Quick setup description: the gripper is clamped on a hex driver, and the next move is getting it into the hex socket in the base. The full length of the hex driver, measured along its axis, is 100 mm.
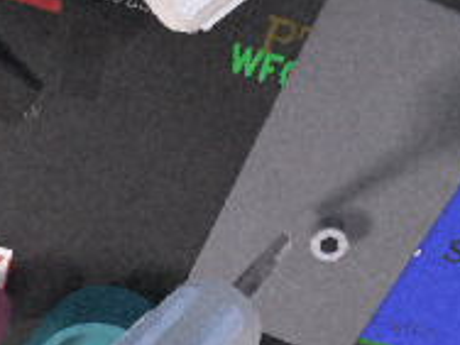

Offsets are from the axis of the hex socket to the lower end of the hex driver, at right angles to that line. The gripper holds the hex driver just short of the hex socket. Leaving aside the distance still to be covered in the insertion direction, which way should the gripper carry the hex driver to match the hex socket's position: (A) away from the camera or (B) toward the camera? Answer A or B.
A
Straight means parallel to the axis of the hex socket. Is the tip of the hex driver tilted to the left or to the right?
The tip is tilted to the right.
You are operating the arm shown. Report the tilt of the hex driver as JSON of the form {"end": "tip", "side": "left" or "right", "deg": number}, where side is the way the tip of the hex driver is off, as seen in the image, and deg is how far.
{"end": "tip", "side": "right", "deg": 17.1}
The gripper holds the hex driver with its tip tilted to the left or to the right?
The tip is tilted to the right.
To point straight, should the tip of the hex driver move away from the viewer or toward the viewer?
toward
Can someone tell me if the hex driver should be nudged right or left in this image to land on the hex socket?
It should be nudged right.
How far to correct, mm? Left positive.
-10 mm
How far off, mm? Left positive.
10 mm
